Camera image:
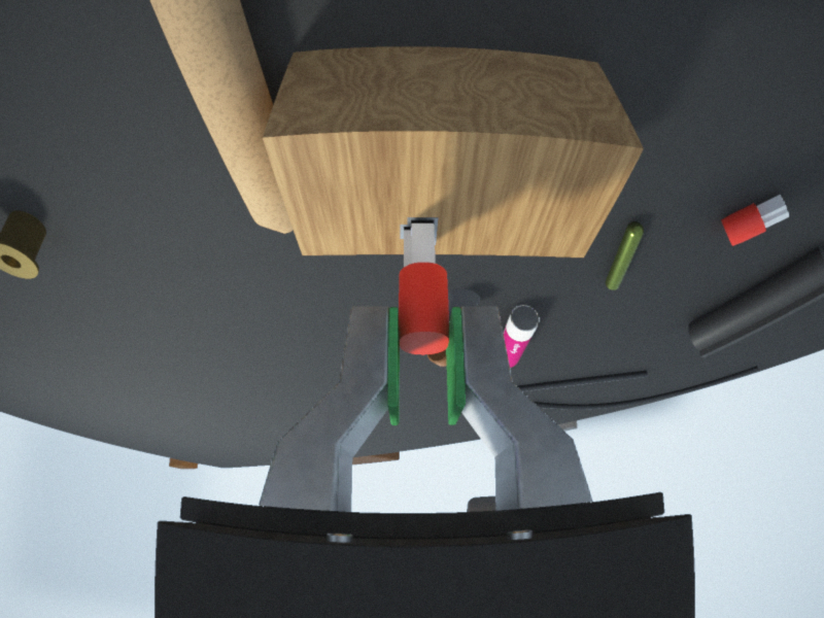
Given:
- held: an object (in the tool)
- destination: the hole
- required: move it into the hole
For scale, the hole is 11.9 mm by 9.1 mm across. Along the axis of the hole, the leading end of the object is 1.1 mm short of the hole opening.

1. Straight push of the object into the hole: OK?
Yes. It's lined up and straight, so guide it straight in.
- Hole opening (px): (422, 231)
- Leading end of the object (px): (422, 234)
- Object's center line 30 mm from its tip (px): (423, 324)
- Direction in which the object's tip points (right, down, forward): [0.00, -0.90, 0.44]
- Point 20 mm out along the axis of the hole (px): (423, 288)
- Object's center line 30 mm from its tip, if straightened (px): (423, 324)
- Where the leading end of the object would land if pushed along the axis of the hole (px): (421, 231)
